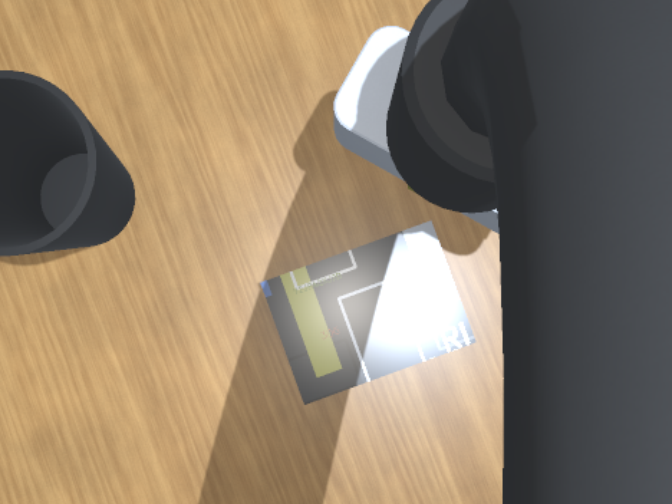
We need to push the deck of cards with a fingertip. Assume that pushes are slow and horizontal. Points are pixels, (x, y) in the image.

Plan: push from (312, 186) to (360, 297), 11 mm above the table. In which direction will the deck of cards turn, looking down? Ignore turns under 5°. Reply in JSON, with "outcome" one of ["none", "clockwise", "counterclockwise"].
{"outcome": "none"}
